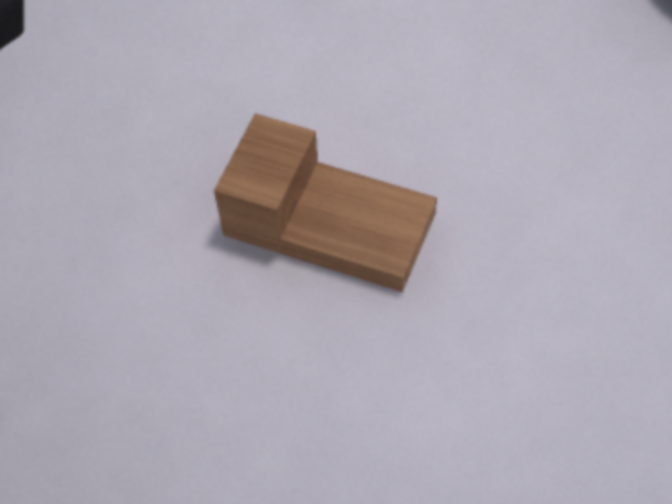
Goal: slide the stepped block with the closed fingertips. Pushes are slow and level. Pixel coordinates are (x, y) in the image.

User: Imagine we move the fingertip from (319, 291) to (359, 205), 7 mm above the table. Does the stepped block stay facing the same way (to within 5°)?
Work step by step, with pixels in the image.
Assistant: In the image, it goes mostly up.
The center of mass is at (306, 201). Projected to the push's height, it's at (307, 209).
The push's line passes right of the center of mass.
Pushing up, right of the center of mass, turns it counterclockwise.
Answer: No.
